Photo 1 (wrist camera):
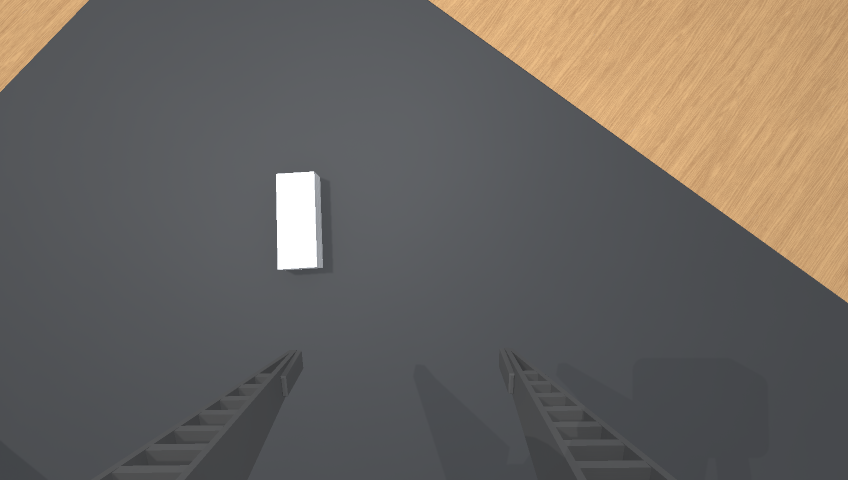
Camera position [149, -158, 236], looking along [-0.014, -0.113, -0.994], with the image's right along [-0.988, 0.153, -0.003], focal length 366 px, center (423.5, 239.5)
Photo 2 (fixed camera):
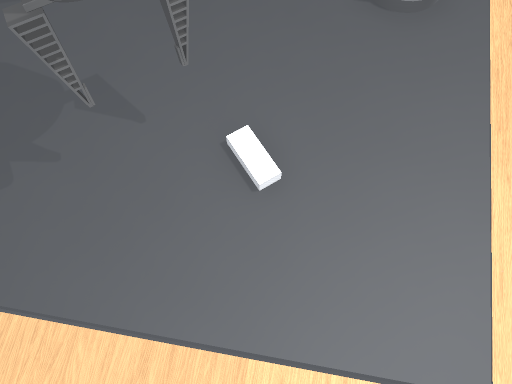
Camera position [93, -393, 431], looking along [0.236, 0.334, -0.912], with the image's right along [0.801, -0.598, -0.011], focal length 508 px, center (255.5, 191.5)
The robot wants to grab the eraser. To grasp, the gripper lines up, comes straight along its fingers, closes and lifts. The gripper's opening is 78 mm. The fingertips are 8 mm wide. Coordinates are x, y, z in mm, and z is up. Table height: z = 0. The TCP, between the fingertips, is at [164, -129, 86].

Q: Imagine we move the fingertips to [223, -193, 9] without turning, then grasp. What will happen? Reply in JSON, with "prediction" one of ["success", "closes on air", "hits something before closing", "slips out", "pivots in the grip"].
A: {"prediction": "success"}

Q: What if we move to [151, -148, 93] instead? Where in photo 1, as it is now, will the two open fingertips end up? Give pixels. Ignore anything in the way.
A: [323, 308] and [527, 306]

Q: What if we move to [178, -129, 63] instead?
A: [288, 353] and [458, 351]

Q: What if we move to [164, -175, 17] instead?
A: [332, 258] and [462, 256]

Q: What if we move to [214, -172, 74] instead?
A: [186, 272] and [363, 269]
